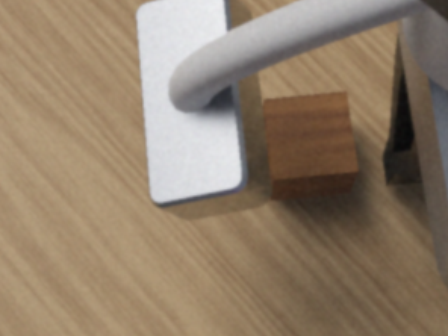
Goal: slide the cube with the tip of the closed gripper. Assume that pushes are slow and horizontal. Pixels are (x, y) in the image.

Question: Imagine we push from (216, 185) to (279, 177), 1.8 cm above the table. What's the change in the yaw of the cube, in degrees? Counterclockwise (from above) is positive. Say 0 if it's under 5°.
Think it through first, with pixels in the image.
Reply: In the image, it goes mostly right.
The center of mass is at (307, 147).
The push's line passes below the center of mass.
Pushing right, below the center of mass, turns it counterclockwise.
Answer: 15
